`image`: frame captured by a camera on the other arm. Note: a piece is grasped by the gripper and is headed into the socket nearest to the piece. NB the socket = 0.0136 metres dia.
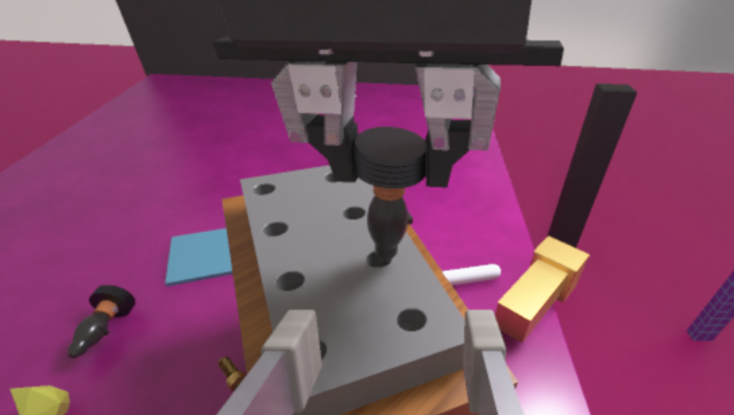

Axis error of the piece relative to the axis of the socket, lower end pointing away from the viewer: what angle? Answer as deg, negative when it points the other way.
2.6

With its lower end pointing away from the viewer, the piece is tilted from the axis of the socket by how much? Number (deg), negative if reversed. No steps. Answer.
2.6

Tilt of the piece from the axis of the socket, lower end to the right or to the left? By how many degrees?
3.2° left

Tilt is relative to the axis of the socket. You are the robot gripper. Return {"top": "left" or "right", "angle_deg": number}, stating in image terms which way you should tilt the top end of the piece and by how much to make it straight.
{"top": "left", "angle_deg": 3.2}

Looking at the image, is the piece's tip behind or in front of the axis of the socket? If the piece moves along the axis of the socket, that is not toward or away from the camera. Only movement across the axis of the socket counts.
in front

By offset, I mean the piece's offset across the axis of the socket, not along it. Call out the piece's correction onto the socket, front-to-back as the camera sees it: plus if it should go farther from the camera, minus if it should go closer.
+2 mm
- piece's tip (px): [385, 258]
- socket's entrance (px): [378, 258]
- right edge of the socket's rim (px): [391, 258]
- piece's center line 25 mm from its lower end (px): [387, 221]
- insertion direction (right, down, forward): [-0.05, 0.73, 0.68]
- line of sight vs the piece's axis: 46.6°
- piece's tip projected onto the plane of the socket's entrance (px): [385, 261]
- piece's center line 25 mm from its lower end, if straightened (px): [384, 219]
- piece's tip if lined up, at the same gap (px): [378, 256]
